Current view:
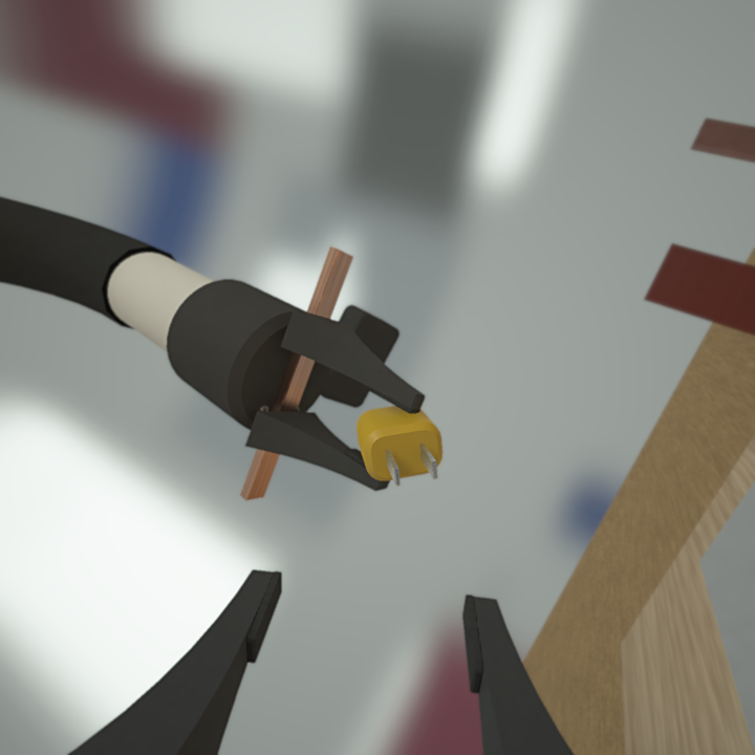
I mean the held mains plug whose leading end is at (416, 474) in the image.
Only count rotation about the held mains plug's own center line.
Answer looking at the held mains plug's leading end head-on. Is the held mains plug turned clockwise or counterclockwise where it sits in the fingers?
Counterclockwise
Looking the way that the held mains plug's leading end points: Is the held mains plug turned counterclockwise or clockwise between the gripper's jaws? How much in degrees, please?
Clockwise, 28°
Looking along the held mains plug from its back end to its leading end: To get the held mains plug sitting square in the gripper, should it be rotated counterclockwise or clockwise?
Counterclockwise
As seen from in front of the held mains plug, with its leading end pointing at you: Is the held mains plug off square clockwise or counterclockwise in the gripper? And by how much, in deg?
Counterclockwise, 28°
